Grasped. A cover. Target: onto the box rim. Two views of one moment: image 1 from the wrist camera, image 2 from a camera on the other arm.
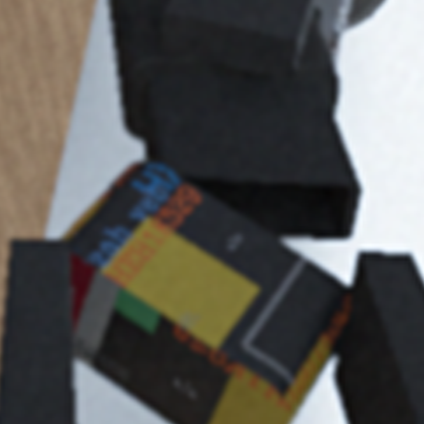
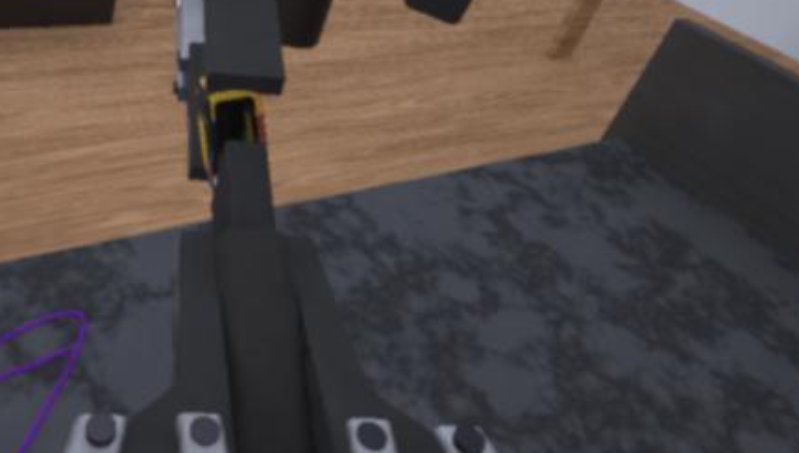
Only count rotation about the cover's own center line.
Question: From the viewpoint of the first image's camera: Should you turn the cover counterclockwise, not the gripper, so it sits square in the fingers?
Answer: Yes
